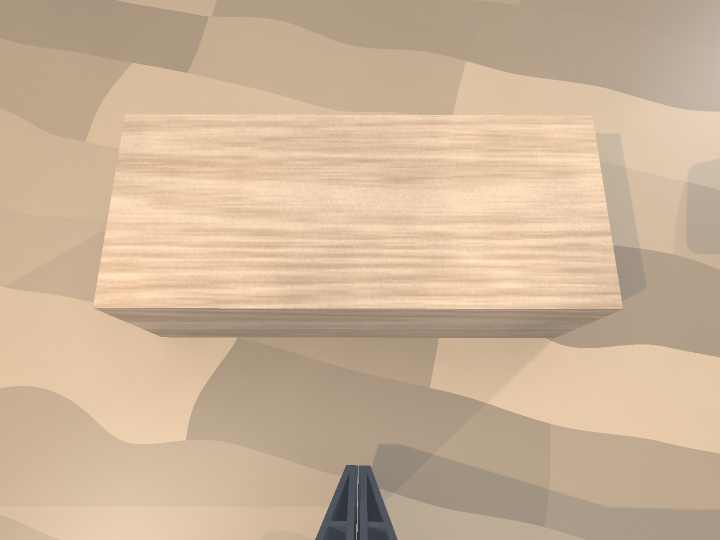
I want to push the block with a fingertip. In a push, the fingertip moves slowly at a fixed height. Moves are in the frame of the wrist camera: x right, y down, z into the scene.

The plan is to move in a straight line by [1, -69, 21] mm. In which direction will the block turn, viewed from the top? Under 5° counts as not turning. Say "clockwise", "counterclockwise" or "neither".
neither

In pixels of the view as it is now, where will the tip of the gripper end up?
[359, 268]
